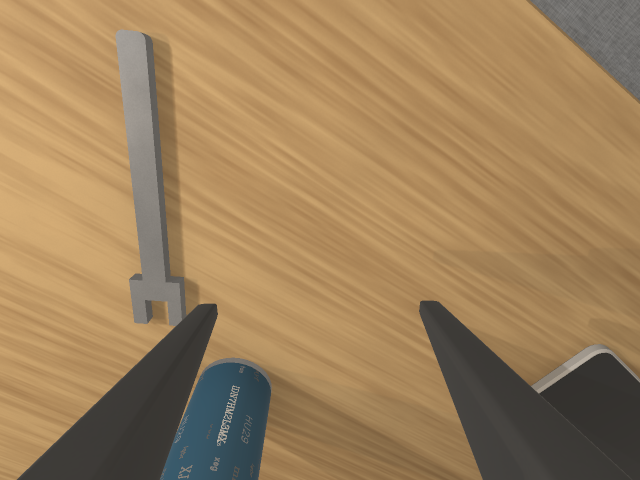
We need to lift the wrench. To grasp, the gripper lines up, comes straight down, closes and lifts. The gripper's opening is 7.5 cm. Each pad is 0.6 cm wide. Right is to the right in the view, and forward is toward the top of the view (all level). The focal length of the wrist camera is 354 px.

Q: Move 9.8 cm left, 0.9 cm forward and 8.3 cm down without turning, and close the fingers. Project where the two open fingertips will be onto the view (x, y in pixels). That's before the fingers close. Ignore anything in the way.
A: (81, 216) and (211, 214)

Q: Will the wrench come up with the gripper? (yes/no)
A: yes
